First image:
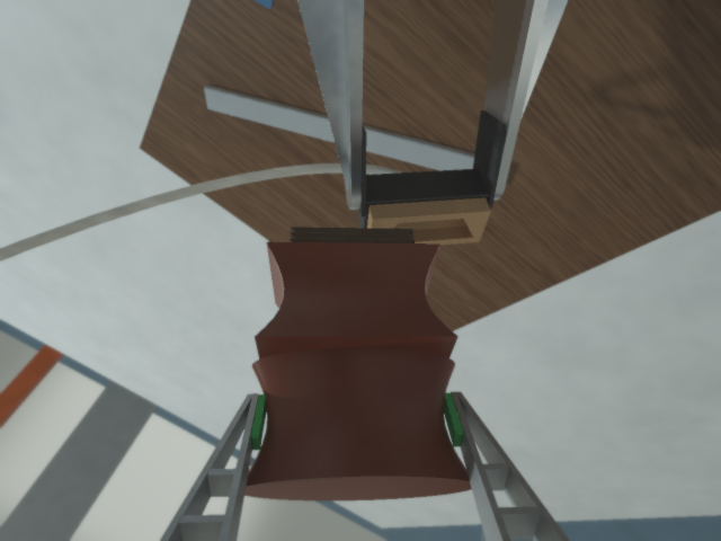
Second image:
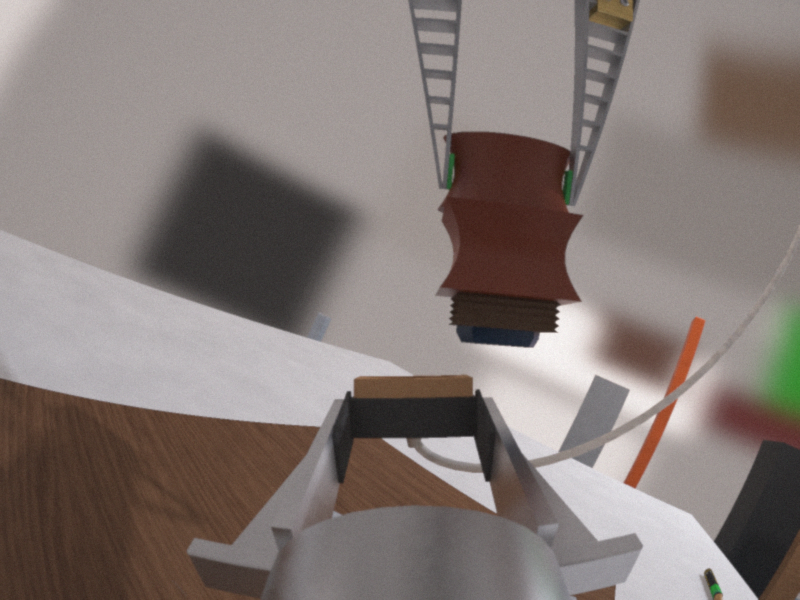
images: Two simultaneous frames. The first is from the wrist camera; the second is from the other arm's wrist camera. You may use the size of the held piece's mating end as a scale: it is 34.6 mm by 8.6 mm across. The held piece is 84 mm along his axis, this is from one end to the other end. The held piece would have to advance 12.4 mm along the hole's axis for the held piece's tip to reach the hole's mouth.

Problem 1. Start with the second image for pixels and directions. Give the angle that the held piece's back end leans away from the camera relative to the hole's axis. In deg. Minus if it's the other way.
-2

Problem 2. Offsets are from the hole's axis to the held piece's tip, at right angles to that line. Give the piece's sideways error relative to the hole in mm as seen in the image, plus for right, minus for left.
+35.3 mm

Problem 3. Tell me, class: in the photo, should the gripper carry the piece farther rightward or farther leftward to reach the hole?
It should carry it farther leftward.

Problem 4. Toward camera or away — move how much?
11.3 mm away from the camera.

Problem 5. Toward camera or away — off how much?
11.3 mm toward the camera.
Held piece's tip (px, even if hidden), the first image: (351, 235)
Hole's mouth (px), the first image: (428, 231)
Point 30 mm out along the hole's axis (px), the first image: (447, 292)
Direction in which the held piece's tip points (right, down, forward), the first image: [-0.03, -0.77, 0.64]
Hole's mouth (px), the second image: (413, 377)
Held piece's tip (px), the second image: (500, 345)
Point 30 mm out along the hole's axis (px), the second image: (412, 306)
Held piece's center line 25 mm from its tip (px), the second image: (505, 281)
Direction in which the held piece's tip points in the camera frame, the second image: [-0.09, 0.99, -0.07]
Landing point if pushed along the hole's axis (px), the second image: (500, 377)
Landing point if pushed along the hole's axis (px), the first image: (346, 210)

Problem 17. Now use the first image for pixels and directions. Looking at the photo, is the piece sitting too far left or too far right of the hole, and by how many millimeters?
Too far left, 28.8 mm

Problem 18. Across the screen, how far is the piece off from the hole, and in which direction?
28.8 mm to the left

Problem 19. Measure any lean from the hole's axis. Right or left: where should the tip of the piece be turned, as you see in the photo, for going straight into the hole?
left
